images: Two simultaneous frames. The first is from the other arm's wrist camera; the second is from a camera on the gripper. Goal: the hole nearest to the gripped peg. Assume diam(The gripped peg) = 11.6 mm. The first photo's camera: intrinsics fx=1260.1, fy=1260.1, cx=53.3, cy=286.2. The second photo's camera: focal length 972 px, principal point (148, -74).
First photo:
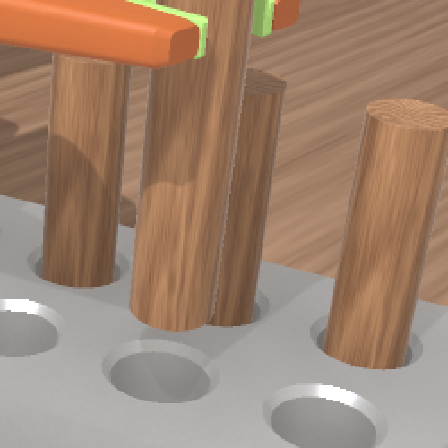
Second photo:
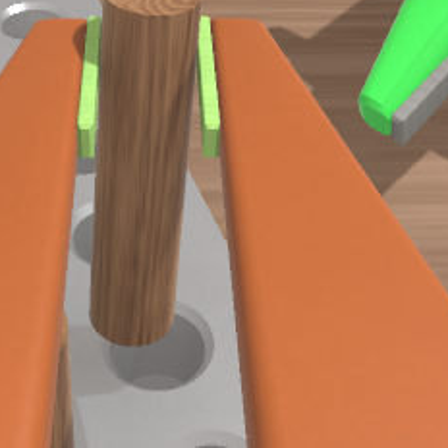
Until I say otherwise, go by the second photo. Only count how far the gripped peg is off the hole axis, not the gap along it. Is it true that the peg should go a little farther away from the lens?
Yes

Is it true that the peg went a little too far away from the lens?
No

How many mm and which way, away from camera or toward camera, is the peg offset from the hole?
2 mm toward the camera.

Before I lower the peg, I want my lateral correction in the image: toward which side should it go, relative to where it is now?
The right.

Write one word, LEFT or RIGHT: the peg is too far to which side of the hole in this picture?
LEFT

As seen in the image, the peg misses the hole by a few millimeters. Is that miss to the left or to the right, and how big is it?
To the left, 4 mm

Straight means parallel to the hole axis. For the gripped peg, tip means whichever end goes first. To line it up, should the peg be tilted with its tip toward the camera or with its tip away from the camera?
Tilt it 2° with its tip away from the camera.

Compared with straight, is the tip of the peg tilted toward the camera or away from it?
The tip is tilted 2° toward the camera.

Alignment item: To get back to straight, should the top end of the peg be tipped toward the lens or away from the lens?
The top end should be tipped 2° toward the lens.

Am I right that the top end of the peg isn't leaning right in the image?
No

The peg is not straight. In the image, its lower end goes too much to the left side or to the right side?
left
